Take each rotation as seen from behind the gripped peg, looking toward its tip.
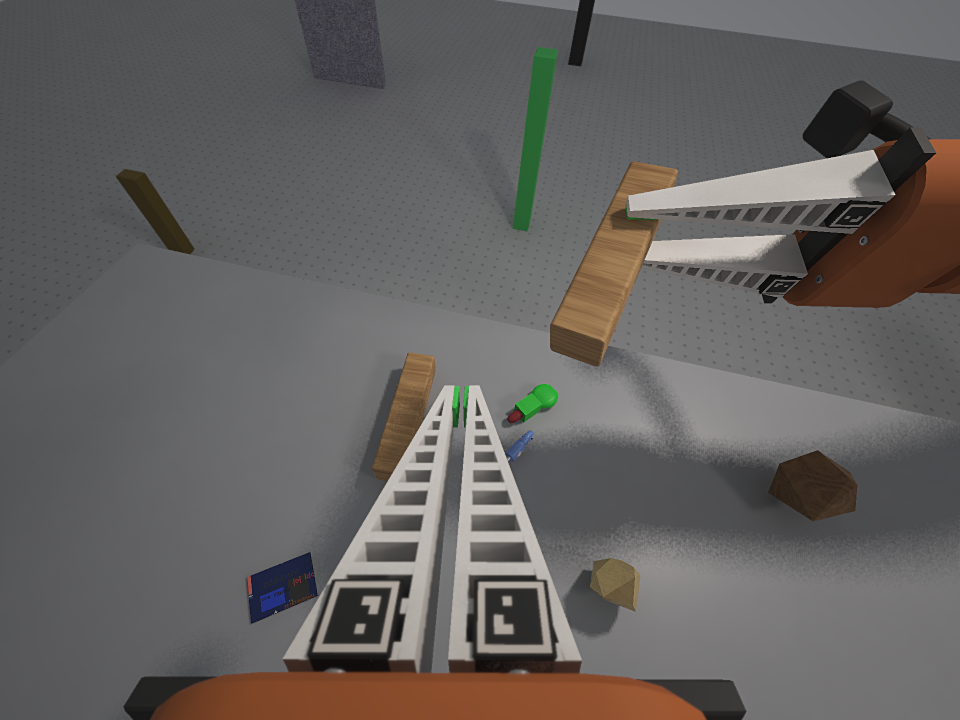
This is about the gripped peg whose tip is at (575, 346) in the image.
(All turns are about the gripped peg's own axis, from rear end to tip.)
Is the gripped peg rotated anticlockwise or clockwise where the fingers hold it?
clockwise
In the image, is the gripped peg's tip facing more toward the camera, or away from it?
toward
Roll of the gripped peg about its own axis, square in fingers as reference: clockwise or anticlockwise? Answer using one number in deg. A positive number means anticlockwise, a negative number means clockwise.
-7
